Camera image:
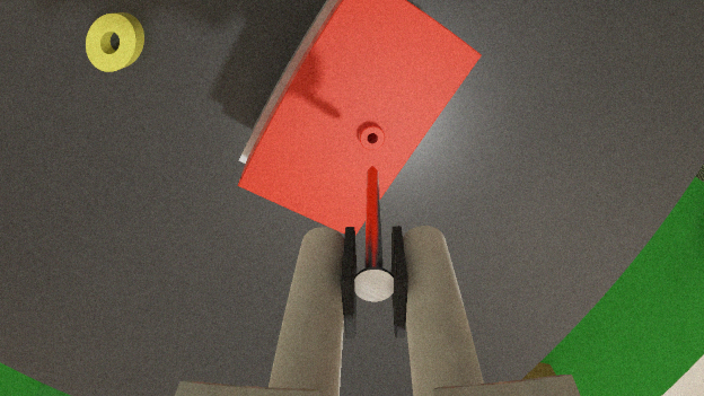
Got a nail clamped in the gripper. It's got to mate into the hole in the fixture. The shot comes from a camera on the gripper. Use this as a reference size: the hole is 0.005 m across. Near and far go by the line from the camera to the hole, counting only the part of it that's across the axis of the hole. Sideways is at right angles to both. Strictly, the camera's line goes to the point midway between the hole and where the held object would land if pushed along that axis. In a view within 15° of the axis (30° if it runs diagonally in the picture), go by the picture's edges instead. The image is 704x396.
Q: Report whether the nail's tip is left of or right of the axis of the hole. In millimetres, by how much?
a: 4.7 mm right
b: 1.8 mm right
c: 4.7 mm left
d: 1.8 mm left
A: c

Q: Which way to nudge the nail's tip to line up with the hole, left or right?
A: right

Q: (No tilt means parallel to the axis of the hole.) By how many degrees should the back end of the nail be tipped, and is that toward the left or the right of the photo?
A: 8°, toward the right.

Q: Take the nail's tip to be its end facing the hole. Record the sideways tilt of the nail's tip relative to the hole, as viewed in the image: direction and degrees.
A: Right, 8°
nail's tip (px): (372, 166)
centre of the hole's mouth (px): (372, 138)
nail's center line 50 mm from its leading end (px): (373, 239)
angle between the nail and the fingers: 0°
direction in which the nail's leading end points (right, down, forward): [-0.02, -0.54, 0.84]
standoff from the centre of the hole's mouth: 28.9 mm
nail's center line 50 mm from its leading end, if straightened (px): (400, 237)
